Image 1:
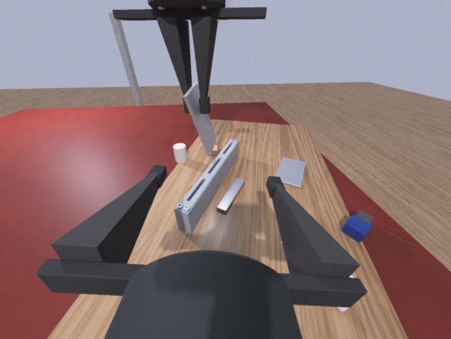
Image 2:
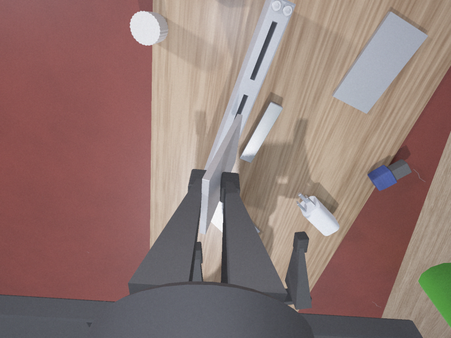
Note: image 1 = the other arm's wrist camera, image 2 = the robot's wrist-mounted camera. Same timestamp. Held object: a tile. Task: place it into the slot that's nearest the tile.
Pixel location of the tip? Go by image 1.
(212, 146)
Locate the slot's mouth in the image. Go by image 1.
(214, 165)
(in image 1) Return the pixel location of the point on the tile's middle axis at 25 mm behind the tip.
(206, 130)
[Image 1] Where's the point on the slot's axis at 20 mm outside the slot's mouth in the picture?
(214, 153)
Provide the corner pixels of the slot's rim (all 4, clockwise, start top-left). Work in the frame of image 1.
(219, 157), (221, 158), (210, 173), (207, 173)
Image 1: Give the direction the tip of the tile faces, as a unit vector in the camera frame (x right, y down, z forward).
[0.26, 0.72, 0.64]
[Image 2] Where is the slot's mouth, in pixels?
(237, 118)
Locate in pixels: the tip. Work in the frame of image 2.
(236, 139)
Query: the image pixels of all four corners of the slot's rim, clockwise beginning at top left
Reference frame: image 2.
(243, 94), (248, 95), (230, 139), (226, 138)
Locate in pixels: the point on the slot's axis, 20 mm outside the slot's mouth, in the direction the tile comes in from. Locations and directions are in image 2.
(238, 126)
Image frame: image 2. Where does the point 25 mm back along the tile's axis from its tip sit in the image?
(228, 157)
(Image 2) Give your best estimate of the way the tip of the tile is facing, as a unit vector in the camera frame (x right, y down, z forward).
[0.26, -0.58, 0.77]
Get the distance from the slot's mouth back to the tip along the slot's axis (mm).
32 mm
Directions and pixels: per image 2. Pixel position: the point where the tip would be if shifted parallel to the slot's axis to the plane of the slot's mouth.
(235, 123)
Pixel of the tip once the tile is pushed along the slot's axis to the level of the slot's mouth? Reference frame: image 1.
(213, 167)
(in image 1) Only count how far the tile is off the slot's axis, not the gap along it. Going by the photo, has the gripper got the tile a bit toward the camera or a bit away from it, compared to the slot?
A bit toward the camera, 5 mm.
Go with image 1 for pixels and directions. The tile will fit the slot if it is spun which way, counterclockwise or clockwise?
clockwise
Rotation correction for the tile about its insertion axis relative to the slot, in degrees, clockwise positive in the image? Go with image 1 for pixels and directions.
+13
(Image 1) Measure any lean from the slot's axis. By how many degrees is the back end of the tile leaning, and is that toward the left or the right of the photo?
16°, toward the left.
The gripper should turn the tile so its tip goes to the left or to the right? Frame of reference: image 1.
So the tip goes to the left.
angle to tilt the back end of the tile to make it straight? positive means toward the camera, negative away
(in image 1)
-4°
